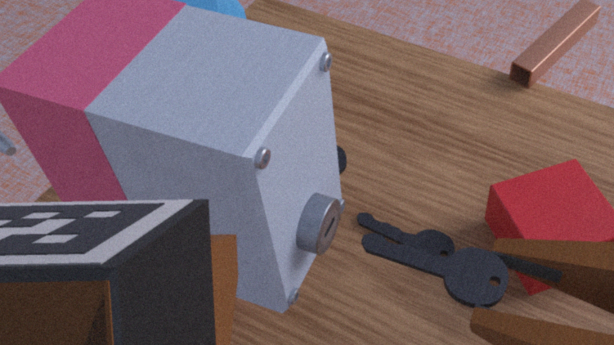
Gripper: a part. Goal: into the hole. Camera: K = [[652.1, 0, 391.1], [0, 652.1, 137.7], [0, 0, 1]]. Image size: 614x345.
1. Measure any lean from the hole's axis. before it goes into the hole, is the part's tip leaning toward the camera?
yes
